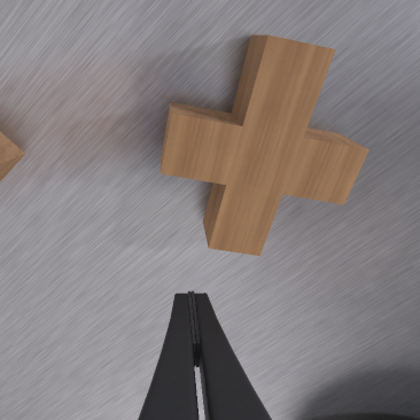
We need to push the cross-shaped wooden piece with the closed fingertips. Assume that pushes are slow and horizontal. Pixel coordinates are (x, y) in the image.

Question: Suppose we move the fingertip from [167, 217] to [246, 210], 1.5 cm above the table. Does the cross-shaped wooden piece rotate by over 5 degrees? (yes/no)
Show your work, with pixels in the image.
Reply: In the image, it goes mostly right.
The center of mass is at [256, 152].
The push's line passes below the center of mass.
Pushing right, below the center of mass, turns it counterclockwise.
Answer: yes
